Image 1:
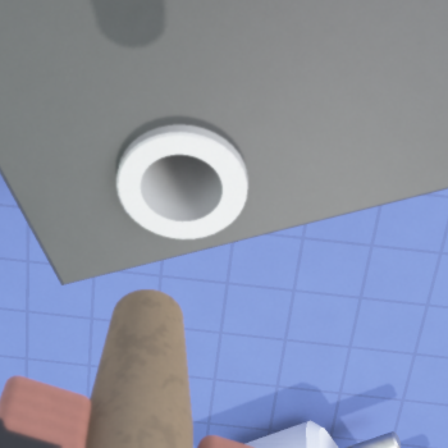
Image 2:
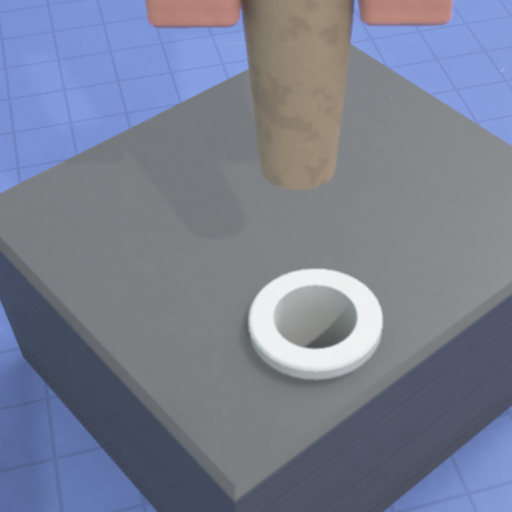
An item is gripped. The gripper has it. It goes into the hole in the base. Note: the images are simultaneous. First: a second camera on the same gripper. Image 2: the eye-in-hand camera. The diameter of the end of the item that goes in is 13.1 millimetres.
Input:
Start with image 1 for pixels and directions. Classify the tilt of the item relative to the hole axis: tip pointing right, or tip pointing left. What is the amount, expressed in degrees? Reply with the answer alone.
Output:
2 deg left

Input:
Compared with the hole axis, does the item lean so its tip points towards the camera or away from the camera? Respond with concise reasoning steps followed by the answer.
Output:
Tip at (147, 318)
20 mm back along its center line: (139, 421)
If it were straight, that would be at (130, 433)
The difference has a component of 12.8 px towards the camera
At about 5.77 px/mm, that's 12.8 / 5.77 = 2.2 mm
Its back end leans asin(2.2 / 20) = 6° that way, so its tip points away from the camera
=> away
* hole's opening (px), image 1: (181, 188)
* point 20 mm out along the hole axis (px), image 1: (170, 269)
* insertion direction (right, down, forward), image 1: [0.06, -0.49, 0.87]
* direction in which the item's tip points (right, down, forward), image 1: [0.00, -0.40, 0.92]
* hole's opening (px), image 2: (315, 316)
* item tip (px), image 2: (298, 168)
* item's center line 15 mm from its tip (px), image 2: (297, 65)
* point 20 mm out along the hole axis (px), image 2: (315, 225)
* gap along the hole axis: 31.0 mm
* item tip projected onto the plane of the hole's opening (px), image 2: (301, 317)
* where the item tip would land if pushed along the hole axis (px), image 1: (167, 185)
